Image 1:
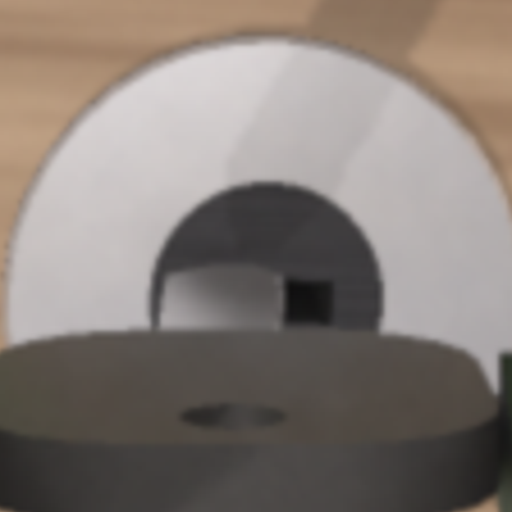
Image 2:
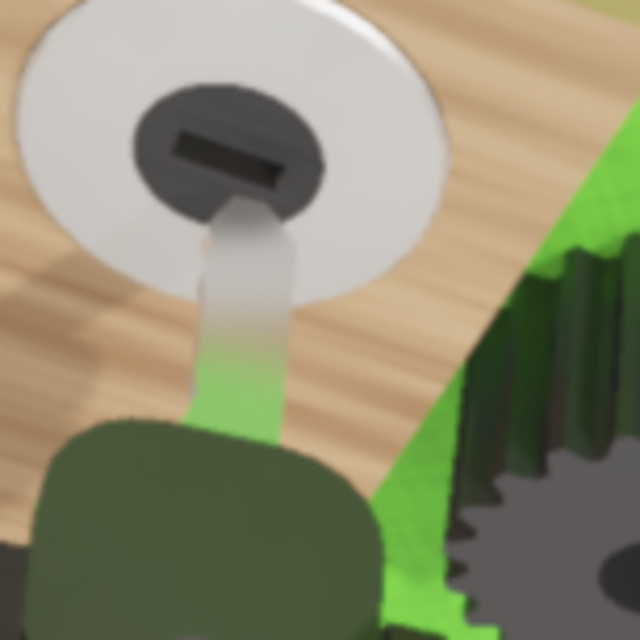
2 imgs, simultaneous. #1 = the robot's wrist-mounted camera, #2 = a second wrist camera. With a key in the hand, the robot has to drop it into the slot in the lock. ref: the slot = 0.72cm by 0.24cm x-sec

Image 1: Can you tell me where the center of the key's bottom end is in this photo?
(233, 283)

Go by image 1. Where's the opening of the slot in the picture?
(266, 300)

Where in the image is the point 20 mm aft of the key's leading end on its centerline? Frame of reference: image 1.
(233, 364)

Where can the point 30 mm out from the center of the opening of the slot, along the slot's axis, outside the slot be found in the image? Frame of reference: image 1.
(330, 444)

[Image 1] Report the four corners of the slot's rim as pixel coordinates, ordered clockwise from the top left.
(201, 274), (334, 281), (332, 325), (198, 318)

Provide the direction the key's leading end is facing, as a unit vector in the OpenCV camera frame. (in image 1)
[0.00, 0.09, 1.00]

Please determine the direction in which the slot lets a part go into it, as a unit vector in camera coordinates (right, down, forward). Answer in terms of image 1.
[-0.07, 0.08, 0.99]

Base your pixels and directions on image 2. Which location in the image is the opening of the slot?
(228, 159)

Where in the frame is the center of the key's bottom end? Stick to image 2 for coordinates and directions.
(246, 209)

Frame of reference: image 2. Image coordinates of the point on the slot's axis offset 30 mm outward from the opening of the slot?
(146, 522)

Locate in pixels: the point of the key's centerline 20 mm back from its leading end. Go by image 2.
(219, 452)

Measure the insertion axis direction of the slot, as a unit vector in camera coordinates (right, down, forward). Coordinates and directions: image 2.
[0.16, -0.82, 0.56]

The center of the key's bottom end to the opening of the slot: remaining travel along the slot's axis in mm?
2 mm

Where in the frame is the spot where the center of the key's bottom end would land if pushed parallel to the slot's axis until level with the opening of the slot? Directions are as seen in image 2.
(252, 183)

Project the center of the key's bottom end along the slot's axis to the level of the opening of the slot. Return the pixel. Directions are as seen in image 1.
(229, 274)

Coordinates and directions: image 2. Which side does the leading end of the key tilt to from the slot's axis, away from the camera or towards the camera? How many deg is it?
1 degree towards

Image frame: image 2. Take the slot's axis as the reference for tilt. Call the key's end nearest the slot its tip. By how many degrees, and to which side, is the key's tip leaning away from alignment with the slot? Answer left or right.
4 degrees, left

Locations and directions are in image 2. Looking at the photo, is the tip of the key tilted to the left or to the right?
To the left.

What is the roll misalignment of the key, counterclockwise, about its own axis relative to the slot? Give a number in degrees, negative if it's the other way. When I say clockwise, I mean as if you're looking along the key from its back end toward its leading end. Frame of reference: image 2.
4

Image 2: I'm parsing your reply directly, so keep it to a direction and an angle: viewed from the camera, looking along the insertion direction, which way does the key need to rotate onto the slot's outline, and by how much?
clockwise 4°

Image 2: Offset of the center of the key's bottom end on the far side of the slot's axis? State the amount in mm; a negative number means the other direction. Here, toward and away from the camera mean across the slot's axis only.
2

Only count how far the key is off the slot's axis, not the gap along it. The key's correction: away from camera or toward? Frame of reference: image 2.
Toward the camera.

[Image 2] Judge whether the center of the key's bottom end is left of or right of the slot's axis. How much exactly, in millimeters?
2 mm right

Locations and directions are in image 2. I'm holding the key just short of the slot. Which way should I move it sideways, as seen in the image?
Left.
